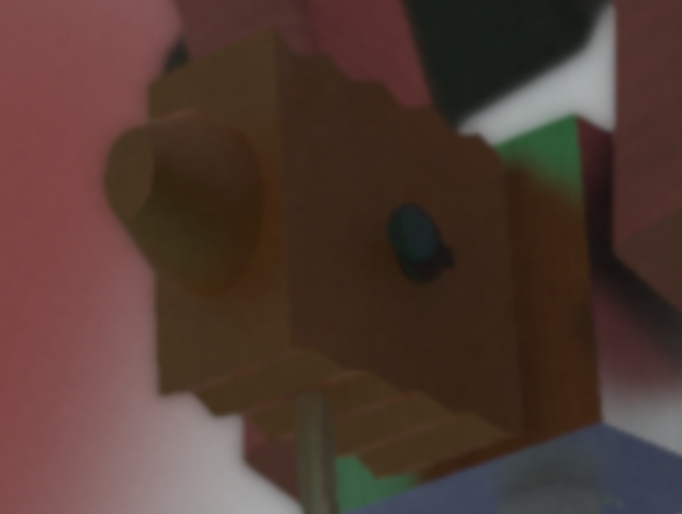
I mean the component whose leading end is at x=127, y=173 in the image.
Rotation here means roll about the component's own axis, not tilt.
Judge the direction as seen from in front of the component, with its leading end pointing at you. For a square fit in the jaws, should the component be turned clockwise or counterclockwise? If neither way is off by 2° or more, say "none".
Counterclockwise

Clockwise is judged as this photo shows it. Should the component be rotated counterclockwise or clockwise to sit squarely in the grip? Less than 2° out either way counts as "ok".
Counterclockwise
